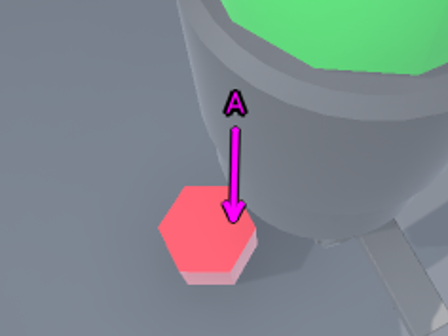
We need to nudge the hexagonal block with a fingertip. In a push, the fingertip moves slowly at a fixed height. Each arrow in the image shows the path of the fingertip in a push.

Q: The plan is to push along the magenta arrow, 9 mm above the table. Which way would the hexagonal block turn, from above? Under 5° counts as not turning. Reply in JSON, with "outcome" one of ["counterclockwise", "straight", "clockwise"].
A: {"outcome": "clockwise"}

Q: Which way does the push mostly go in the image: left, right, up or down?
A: down

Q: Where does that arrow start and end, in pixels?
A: From (235, 129) to (233, 218)
